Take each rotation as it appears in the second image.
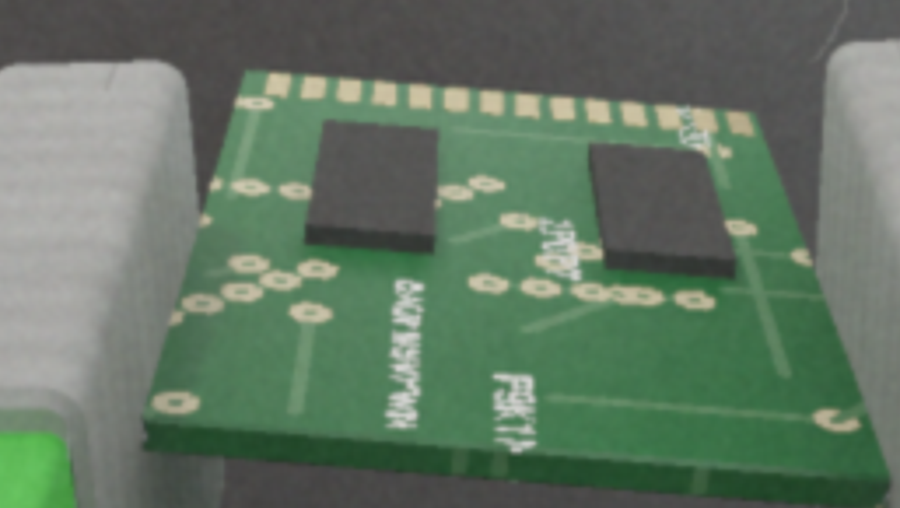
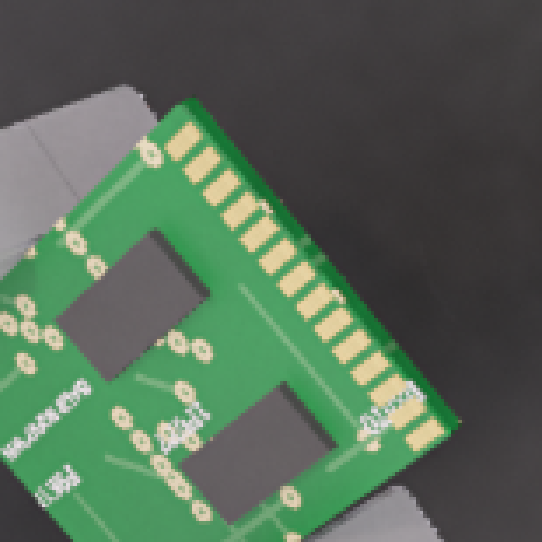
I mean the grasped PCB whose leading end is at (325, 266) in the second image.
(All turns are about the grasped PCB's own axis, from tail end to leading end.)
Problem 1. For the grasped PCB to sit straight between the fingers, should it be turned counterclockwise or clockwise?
Clockwise
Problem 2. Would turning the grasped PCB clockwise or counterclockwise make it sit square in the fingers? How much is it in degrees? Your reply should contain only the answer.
7° clockwise
